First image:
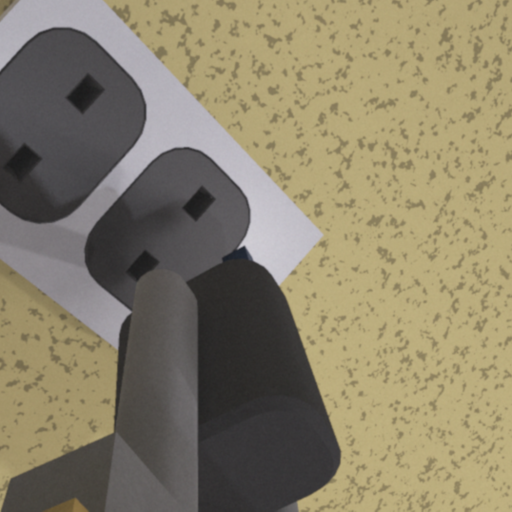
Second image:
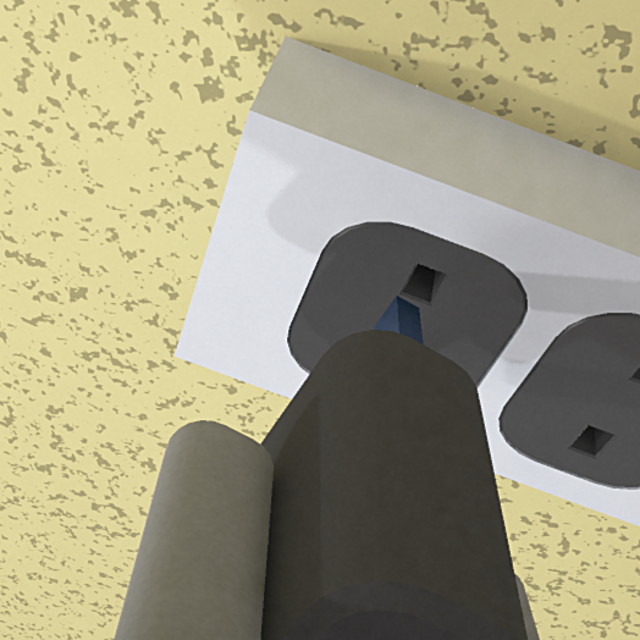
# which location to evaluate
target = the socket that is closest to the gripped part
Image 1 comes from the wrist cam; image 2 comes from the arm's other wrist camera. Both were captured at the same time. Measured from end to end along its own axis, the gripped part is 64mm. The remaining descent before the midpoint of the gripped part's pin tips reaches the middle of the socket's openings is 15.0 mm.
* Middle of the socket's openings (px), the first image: [170, 235]
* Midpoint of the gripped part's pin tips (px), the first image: [197, 278]
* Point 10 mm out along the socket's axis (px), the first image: [183, 245]
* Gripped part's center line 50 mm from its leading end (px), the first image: [217, 422]
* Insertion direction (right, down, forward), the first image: [-0.33, -0.25, 0.91]
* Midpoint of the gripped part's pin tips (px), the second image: [357, 368]
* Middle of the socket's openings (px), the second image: [400, 326]
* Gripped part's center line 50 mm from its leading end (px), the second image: [354, 628]
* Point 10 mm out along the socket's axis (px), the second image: [392, 371]
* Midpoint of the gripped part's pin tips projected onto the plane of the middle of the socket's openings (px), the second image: [374, 300]
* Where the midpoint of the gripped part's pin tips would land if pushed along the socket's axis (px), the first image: [177, 260]
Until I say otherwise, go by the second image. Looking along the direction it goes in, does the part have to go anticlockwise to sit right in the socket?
Yes
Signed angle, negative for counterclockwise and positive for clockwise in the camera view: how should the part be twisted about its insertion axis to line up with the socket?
-12°
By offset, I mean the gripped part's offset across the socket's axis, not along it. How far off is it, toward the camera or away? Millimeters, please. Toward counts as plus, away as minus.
+4.8 mm
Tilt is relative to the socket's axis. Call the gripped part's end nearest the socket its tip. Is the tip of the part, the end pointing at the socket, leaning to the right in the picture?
No
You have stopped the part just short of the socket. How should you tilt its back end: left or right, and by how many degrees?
Left, 7°
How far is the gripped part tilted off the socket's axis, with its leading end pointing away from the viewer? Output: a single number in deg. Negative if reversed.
19
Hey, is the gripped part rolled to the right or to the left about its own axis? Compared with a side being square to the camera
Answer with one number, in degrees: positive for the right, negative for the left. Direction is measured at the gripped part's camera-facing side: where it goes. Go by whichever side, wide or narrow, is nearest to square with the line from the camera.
31
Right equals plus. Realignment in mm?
5.3 mm
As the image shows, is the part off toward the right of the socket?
No
